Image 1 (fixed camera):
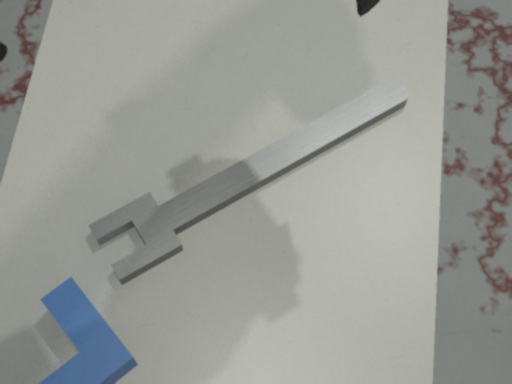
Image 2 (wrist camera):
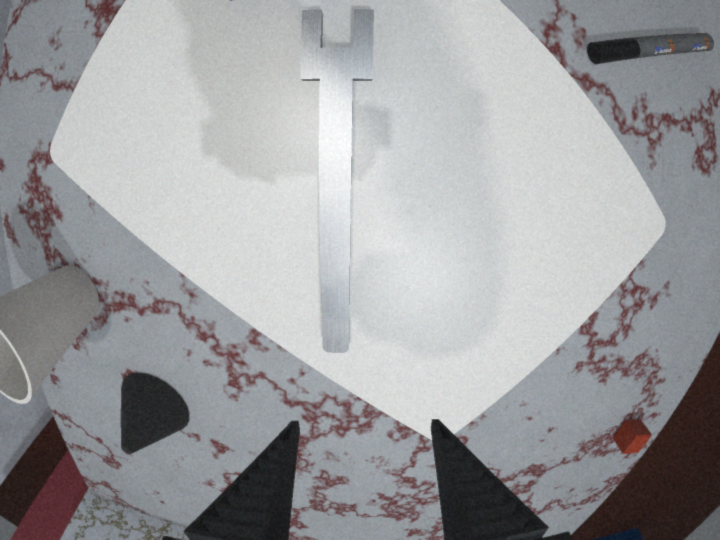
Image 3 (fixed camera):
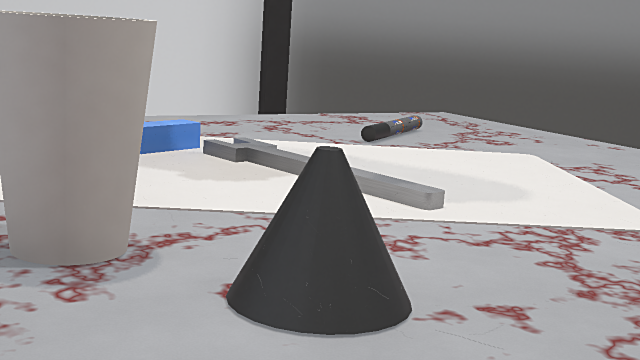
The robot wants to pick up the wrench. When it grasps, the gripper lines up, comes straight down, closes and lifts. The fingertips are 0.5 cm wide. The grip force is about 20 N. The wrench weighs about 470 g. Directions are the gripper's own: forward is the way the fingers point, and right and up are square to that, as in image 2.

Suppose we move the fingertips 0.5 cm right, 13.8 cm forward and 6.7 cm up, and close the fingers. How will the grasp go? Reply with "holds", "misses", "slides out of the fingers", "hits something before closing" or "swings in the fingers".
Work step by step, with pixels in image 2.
Open fingertips: [331, 178] and [407, 177]
Their height above the table: 0.6 cm
Way in: a finger hits the wrench at [326, 175].
Answer: hits something before closing
